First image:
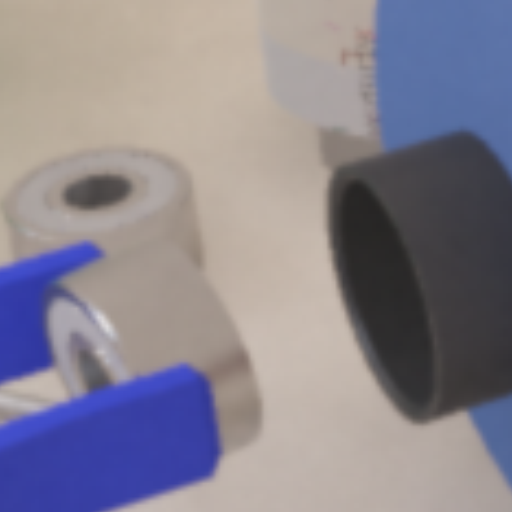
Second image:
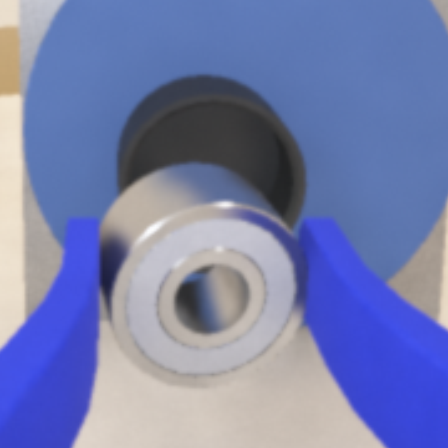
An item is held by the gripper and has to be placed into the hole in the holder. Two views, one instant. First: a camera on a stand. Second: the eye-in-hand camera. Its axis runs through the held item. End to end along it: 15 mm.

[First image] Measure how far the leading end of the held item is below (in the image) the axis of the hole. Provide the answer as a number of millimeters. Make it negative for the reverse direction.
-1.6
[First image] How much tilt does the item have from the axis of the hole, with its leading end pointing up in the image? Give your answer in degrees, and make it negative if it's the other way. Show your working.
Leading end at [198, 340]
10 mm back along its center line: [132, 373]
If it were straight, that would be at [126, 363]
The difference has a component of 12.1 px down in the image
At about 7.75 px/mm, that's 12.1 / 7.75 = 1.6 mm
Its back end leans asin(1.6 / 10) = 9° that way, so its leading end points up in the image
=> 9
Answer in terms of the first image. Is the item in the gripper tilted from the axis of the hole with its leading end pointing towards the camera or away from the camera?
Away
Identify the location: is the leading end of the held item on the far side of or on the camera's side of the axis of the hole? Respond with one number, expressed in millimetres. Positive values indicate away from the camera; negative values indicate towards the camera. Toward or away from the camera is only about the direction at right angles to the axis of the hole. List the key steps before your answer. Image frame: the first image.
The first image: leading end at [198, 340], hole at [381, 295]
The second image: leading end at [186, 250], hole at [212, 185]
Let g be the gap along the axis, d the offset away from the first image's camera, and s the offset downward in the first image
s ≈ -1.6 mm
In the first image it looks 24.5 mm out along the axis: 0.95 g + 0.3 d = 24.5
In the second image it looks -7.4 mm across the axis (right is positive): -0.97 d + 0.22 s = -7.4
Solving: g = 23.5 mm, d = 7.3 mm
=> 7.3
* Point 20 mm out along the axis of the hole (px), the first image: [240, 340]
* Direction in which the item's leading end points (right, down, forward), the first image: [0.78, -0.44, 0.44]
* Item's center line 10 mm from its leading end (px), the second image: [203, 282]
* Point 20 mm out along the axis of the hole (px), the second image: [226, 227]
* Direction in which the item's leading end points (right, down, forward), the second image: [-0.16, -0.26, 0.95]
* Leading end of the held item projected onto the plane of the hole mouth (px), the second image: [175, 198]
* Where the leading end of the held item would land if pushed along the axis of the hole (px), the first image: [362, 289]
